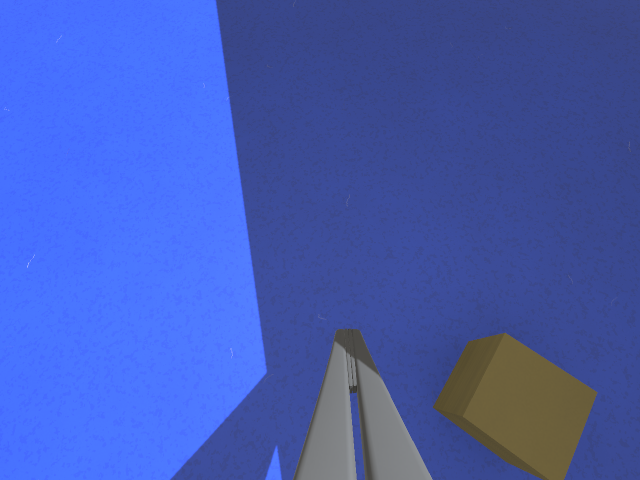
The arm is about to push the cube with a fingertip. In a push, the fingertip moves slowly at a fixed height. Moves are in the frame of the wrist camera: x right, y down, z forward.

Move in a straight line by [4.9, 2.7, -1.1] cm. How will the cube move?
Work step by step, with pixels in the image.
The push goes from [347, 332] to [474, 407].
In the image, it goes mostly right.
The center of mass is at [505, 400]. Projected to the push's height, it's at [513, 401].
The push's line passes below the center of mass.
Pushing right, below the center of mass, turns it counterclockwise.
Answer: It slides, and turns counterclockwise by about 30° (seen from above).

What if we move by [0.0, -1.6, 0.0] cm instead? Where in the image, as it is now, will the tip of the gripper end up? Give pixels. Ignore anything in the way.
[347, 294]
